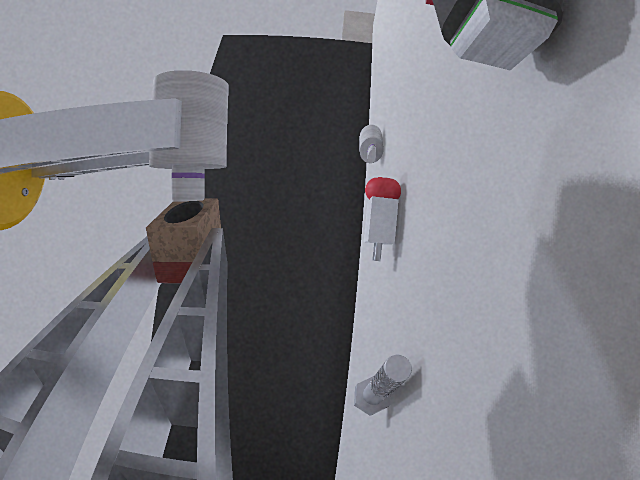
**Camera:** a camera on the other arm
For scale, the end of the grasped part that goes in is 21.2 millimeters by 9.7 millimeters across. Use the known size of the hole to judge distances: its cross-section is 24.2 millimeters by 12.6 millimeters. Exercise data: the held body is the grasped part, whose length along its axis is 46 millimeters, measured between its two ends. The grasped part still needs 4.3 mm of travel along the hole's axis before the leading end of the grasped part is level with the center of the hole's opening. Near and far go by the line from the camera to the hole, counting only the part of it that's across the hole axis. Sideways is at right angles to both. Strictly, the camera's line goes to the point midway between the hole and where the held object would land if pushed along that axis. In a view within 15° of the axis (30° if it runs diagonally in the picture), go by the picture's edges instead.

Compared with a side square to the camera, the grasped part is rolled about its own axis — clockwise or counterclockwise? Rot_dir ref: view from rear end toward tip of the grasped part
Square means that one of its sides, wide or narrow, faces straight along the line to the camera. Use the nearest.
Clockwise

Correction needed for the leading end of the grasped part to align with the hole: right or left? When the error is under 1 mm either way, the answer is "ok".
Left

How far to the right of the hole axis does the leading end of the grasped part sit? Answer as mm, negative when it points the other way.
2.3

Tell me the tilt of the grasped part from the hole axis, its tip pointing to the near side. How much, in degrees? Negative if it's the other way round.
15.4

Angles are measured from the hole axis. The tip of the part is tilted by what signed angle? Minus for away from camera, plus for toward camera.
+15.4°

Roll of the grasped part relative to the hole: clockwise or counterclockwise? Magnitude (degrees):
7.5° clockwise

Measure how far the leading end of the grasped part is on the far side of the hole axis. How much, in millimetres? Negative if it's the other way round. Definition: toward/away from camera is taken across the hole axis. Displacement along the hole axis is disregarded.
-1.1

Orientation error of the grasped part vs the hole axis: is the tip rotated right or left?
Left

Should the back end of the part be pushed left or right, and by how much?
Left, 6.6°

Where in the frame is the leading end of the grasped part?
(188, 200)

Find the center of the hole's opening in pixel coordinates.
(184, 211)

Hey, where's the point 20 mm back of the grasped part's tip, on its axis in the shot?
(189, 149)

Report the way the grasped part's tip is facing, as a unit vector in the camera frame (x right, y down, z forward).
[-0.01, 0.99, 0.13]

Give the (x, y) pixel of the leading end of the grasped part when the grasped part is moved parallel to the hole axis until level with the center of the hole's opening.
(190, 211)
